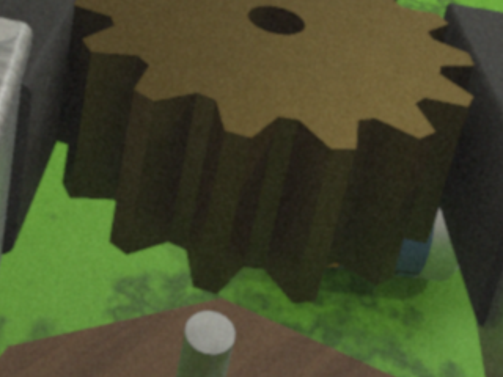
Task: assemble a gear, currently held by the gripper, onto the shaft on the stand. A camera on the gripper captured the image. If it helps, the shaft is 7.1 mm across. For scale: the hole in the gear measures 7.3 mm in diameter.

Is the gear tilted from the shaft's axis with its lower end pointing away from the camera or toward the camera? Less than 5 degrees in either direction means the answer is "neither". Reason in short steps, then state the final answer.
Lower end at (248, 147)
10 mm back along its center line: (263, 81)
If it were straight, that would be at (262, 81)
The difference has a component of 0.2 px away from the camera
At about 4.23 px/mm, that's 0.2 / 4.23 = 0.0 mm
Its back end leans asin(0.0 / 10) = 0° that way
Final answer: neither

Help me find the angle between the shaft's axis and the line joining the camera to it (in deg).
43 degrees

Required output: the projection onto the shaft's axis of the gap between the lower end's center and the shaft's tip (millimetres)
30.9 mm

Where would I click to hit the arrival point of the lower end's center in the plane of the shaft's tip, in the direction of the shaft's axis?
(209, 331)
